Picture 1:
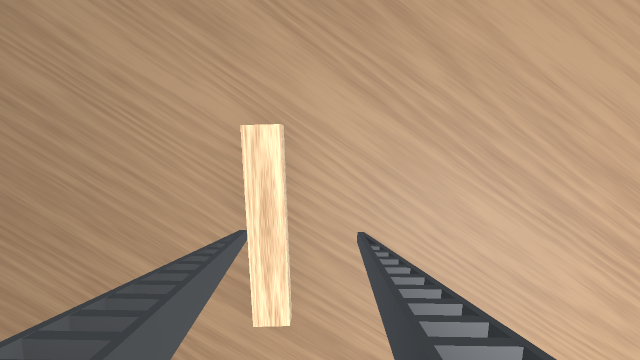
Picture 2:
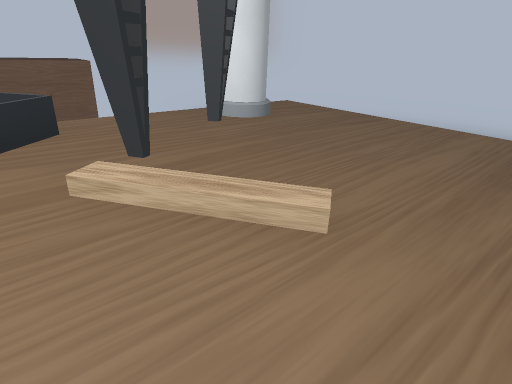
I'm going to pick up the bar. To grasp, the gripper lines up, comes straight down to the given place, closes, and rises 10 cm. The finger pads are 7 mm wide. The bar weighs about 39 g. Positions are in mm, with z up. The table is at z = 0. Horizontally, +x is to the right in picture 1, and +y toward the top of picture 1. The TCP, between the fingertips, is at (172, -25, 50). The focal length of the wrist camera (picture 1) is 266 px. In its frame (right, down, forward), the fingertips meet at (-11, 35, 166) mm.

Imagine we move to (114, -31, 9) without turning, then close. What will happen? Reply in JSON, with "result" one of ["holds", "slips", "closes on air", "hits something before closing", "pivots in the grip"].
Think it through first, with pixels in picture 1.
Open fingertips: (186, 224) and (275, 225)
Their height above the table: 9 mm
Way in: a finger hits the bar at (280, 223).
Answer: {"result": "hits something before closing"}

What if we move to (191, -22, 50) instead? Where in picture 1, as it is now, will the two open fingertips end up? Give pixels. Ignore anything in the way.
(277, 229) and (388, 231)

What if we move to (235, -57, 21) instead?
(342, 262) and (434, 263)

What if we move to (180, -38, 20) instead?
(269, 237) and (361, 239)

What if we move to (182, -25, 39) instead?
(266, 229) and (369, 230)

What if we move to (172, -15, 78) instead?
(231, 232) and (364, 234)

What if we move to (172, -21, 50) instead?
(246, 228) and (357, 230)

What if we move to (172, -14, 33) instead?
(253, 210) and (353, 212)

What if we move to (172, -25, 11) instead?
(260, 217) and (350, 219)
